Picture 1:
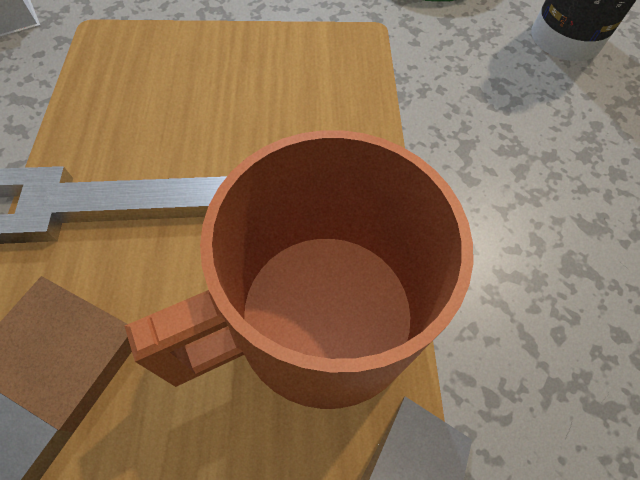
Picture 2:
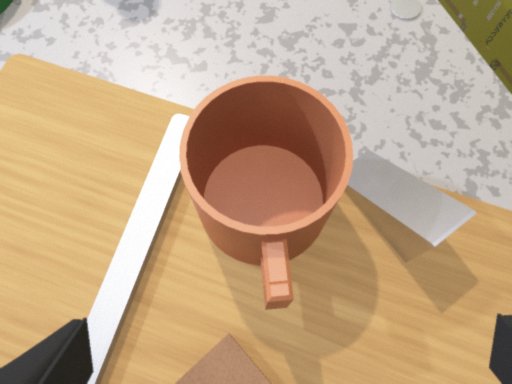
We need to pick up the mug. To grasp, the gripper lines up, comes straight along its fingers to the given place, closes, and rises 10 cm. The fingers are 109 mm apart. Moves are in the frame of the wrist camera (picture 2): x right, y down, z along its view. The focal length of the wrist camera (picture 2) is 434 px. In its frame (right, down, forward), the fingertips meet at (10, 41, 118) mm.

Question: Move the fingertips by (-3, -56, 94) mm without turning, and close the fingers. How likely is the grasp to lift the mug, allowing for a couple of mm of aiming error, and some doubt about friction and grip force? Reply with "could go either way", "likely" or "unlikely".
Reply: likely
